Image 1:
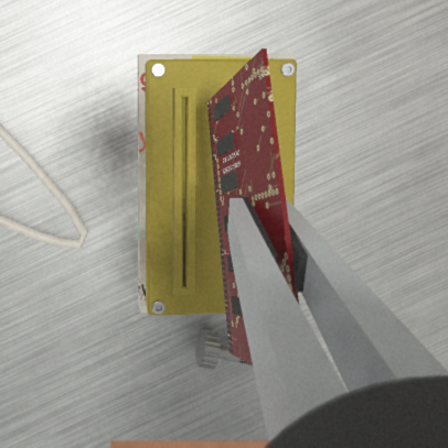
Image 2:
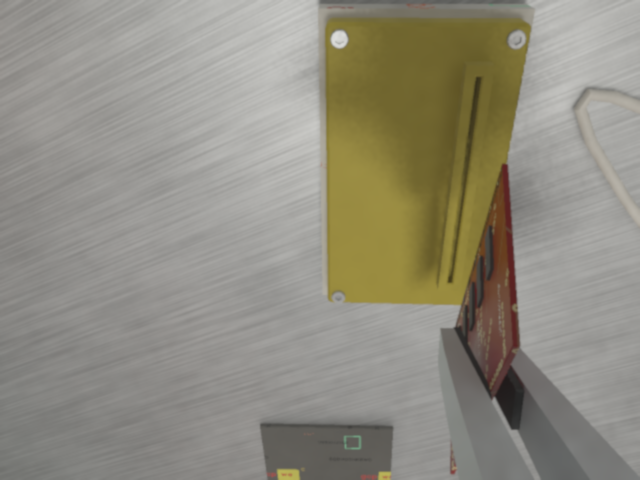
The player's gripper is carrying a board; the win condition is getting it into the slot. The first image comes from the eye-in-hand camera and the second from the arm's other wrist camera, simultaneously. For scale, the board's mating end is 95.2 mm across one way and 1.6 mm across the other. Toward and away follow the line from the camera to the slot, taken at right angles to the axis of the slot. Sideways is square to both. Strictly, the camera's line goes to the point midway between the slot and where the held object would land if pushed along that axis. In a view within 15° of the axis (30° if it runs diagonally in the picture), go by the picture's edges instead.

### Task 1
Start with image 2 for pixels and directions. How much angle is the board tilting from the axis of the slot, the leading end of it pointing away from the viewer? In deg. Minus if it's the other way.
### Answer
-16
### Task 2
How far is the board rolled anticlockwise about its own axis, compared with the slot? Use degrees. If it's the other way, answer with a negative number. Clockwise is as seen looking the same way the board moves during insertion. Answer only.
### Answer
0
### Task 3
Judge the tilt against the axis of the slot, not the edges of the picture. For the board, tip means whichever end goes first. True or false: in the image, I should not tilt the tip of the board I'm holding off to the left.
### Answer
False
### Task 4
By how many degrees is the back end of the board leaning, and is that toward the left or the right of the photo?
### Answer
14°, toward the left.
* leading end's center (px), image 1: (219, 218)
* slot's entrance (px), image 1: (185, 193)
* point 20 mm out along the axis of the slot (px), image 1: (192, 202)
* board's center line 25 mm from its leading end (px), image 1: (243, 213)
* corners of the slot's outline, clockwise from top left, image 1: (183, 100), (187, 100), (187, 283), (182, 283)
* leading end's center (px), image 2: (474, 266)
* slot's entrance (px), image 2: (462, 191)
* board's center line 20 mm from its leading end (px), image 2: (475, 317)
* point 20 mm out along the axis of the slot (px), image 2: (471, 214)
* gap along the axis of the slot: 53 mm
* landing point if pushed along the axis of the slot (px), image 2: (451, 195)
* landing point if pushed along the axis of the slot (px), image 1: (194, 189)
